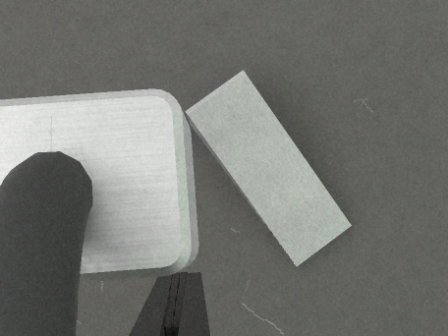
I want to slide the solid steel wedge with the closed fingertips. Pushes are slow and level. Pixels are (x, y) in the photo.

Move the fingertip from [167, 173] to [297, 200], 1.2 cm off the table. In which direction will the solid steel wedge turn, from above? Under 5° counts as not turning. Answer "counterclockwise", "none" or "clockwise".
counterclockwise
